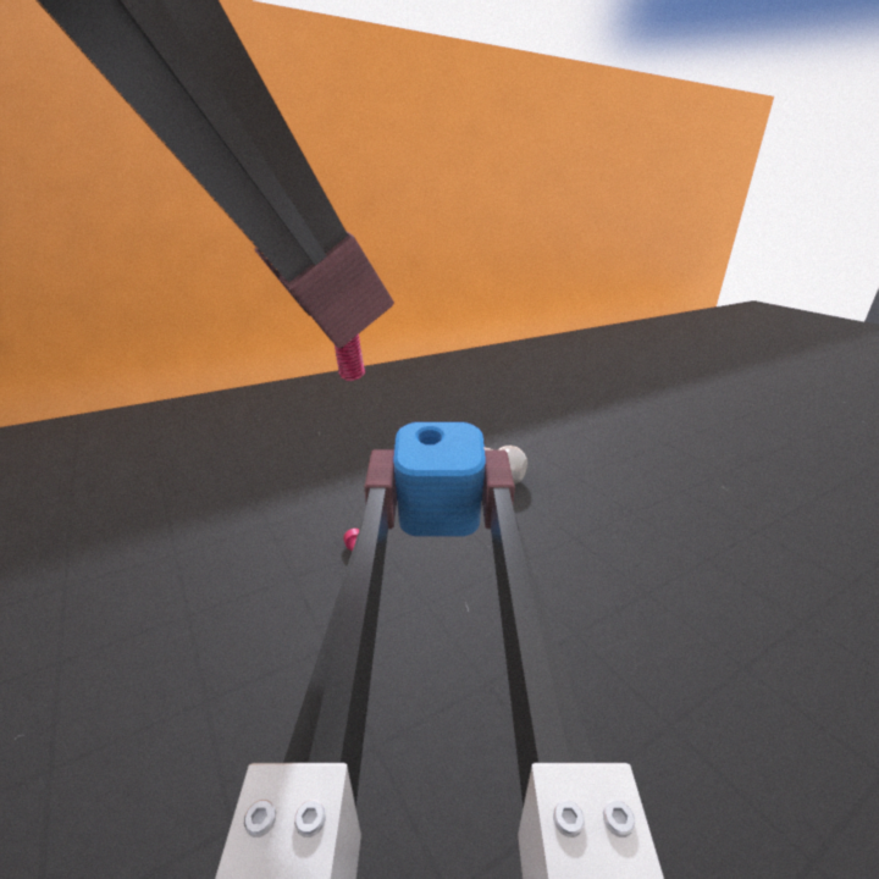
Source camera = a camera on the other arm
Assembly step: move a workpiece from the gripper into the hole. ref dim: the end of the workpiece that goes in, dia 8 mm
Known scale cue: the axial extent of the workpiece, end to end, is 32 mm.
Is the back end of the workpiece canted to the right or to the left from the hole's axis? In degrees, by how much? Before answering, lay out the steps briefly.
Tip at [352, 373]
10 mm back along its center line: [347, 345]
If it were straight, that would be at [348, 345]
The difference has a component of 0.9 px to the left
At about 3.41 px/mm, that's 0.9 / 3.41 = 0.3 mm
Its back end leans asin(0.3 / 10) = 2° that way, so its tip points to the right
Answer: 2° left
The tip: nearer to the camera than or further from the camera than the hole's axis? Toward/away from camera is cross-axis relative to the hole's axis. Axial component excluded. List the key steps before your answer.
Tip at [352, 373], hole at [429, 435]
Gap along the axis ≈ 29.4 mm
Pushed straight in, it lands at [361, 444]
Its miss has a component of 4.4 px nearer to the camera
Scale that way ≈ 1.84 px/mm
Offset = 4.4 / 1.84 = 2.4 mm
Answer: nearer
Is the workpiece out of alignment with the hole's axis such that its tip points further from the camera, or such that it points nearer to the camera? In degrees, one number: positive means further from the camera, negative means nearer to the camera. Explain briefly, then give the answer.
If it were straight, the workpiece would be seen about 57° from end-on
It's seen about 57° from end-on
Its back end leans 57 - 57 = 0°
Answer: 0
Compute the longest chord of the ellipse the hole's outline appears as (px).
24
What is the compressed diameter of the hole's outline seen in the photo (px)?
16
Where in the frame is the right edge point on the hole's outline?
[442, 434]
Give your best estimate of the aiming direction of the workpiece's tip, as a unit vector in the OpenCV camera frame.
[0.03, 0.75, 0.66]
